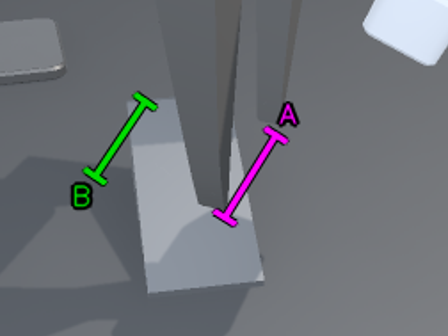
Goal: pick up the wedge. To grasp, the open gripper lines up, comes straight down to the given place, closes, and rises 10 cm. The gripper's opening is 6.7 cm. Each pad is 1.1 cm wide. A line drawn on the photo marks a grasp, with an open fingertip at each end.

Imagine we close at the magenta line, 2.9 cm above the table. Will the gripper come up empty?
Yes.
